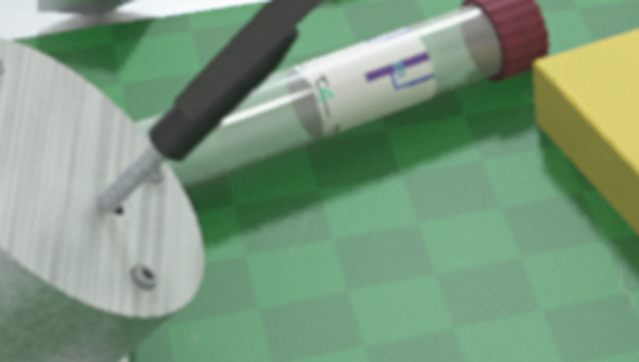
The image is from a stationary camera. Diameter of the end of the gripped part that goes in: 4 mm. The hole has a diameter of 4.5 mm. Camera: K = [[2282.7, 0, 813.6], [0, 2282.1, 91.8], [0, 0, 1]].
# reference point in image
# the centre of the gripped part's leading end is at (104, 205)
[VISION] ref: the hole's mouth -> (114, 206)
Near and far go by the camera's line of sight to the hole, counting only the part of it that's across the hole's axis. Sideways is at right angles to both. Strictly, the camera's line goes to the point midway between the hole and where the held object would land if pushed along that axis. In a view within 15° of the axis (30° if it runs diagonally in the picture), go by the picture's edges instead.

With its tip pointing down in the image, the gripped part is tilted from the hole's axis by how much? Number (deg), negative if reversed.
1.8
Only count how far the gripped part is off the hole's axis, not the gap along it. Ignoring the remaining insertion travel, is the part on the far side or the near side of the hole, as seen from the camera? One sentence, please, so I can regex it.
It is on the near side.
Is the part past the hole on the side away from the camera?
No
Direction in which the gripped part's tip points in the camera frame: [-0.72, 0.62, 0.31]
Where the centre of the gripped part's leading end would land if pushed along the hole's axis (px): (103, 206)
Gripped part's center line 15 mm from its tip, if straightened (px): (159, 154)
